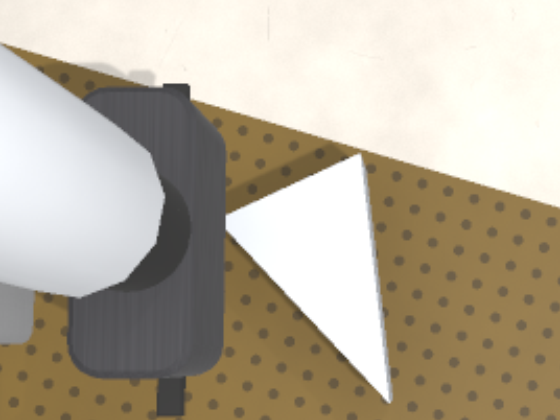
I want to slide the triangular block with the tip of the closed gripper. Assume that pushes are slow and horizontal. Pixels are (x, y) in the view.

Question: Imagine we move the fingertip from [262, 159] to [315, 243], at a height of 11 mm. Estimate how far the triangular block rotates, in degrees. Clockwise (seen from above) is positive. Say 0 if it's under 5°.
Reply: 0
